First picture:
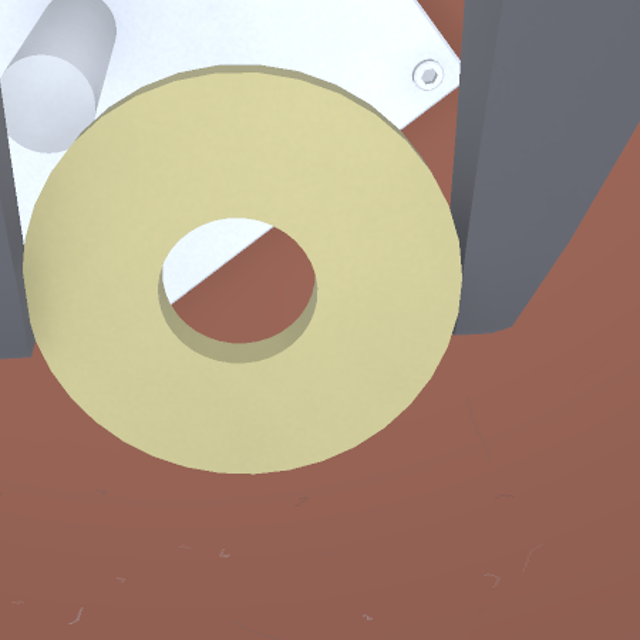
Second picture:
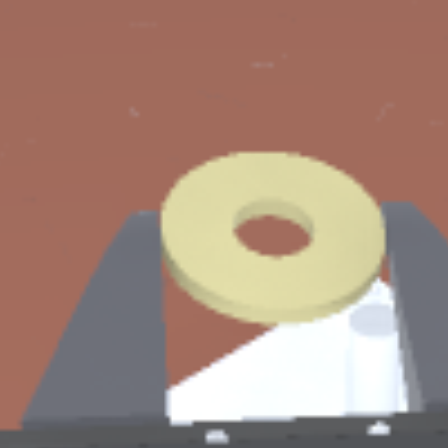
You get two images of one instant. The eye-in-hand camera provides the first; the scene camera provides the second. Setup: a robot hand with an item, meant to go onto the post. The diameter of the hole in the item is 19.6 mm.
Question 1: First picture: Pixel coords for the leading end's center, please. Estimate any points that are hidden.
(238, 275)

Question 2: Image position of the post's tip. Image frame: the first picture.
(45, 105)

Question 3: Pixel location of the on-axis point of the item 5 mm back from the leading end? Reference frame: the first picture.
(237, 291)

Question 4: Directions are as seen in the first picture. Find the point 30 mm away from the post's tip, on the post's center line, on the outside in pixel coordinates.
(2, 201)

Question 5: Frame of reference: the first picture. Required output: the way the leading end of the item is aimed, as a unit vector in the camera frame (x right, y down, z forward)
[0.09, -0.41, 0.91]

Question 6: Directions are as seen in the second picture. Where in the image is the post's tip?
(375, 320)

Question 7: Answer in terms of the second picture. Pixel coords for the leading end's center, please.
(271, 244)

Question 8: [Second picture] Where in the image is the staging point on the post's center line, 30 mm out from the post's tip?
(378, 220)

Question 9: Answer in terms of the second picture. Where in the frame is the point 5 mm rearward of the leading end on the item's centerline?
(273, 229)

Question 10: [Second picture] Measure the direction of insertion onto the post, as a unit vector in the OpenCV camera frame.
[0.01, 0.81, 0.59]

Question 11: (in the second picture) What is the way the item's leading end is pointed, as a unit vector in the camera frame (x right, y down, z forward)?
[-0.07, 0.76, 0.65]

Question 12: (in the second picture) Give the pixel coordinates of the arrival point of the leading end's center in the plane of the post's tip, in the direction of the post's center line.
(271, 263)

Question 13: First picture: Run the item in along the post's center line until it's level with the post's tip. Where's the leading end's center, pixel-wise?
(235, 254)

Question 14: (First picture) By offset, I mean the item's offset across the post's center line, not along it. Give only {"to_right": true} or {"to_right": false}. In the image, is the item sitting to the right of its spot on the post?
{"to_right": true}

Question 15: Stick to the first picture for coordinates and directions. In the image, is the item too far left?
No

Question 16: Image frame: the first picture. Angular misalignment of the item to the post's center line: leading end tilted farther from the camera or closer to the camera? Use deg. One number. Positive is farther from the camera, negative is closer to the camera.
4

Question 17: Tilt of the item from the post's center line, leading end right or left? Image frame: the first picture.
Right

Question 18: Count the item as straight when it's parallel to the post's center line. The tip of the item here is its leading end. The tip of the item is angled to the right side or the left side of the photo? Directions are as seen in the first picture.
It is angled to the right side.

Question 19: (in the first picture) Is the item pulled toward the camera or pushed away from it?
pushed

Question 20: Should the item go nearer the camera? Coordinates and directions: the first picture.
Yes

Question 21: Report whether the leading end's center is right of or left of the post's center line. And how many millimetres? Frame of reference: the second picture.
Left, 25 mm

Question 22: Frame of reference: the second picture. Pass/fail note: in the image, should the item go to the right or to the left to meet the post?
To the right

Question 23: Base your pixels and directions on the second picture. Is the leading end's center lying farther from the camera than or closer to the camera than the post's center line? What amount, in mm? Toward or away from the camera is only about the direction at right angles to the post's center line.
Farther, 20 mm

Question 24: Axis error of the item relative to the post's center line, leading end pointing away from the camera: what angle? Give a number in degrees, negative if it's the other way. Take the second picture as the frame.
5
